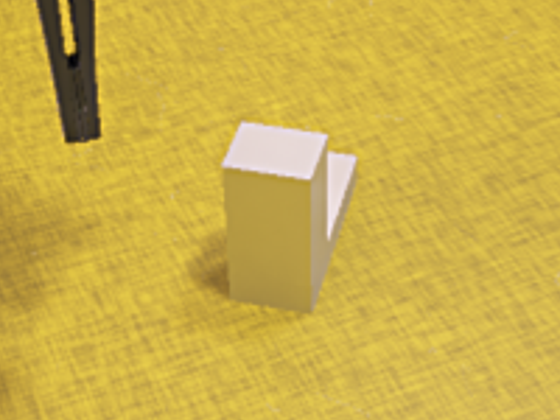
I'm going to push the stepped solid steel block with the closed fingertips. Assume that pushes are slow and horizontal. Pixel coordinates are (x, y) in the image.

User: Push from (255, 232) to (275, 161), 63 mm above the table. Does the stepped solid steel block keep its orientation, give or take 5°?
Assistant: Yes.
